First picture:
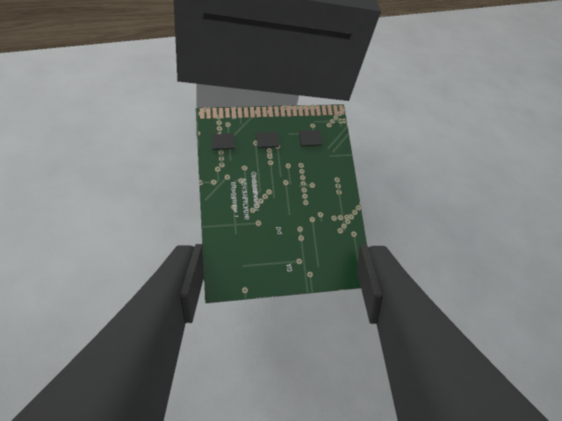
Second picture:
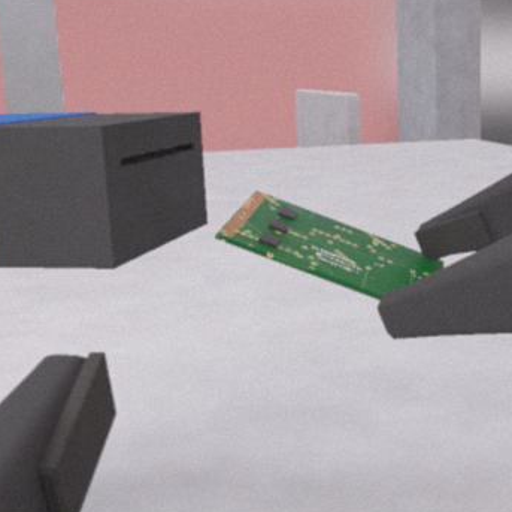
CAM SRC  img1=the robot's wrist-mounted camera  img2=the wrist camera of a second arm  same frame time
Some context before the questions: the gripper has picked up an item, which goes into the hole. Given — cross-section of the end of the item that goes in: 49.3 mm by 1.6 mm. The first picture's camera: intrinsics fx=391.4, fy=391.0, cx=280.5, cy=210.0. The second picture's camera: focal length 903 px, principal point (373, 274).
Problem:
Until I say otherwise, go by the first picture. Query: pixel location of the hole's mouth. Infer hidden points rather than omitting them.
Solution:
(279, 27)
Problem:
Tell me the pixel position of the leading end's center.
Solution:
(271, 106)
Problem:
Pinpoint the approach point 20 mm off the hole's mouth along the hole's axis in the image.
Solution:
(282, 59)
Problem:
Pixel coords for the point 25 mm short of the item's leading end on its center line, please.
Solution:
(279, 177)
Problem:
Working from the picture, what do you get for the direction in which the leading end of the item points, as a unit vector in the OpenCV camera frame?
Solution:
[-0.10, -0.96, 0.26]
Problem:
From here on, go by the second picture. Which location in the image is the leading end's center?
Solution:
(237, 212)
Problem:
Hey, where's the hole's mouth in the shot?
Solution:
(161, 153)
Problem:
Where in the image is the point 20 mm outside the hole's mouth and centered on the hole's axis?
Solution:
(229, 152)
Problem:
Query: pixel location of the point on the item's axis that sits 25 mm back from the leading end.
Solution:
(321, 243)
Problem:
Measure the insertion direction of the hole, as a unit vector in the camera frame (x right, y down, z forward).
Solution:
[-0.98, -0.01, 0.18]
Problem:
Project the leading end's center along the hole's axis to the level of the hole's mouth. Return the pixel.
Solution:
(164, 211)
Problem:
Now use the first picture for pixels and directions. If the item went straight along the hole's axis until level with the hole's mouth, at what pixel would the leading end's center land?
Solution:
(269, 70)
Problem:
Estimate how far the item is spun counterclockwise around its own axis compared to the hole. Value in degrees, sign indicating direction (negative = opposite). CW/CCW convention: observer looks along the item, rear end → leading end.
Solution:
+4
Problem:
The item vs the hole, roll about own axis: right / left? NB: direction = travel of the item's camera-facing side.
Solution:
Left
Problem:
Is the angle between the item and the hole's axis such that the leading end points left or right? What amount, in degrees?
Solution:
2° left
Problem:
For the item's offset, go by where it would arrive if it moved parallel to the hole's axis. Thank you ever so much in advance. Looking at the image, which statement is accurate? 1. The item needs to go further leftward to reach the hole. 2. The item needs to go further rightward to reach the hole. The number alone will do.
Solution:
2
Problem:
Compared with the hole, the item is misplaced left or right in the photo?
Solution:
Left
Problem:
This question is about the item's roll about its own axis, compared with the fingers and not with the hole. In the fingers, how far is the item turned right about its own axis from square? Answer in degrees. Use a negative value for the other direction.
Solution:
+7
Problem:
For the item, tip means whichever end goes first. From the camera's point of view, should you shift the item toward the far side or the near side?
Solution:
The near side
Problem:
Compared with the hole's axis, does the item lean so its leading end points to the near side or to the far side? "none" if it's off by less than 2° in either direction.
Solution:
Near side
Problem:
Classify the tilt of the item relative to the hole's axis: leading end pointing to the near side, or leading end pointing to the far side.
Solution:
Near side
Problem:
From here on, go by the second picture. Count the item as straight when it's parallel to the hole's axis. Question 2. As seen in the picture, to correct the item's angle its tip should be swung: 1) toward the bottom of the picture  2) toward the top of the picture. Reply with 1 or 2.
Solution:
1
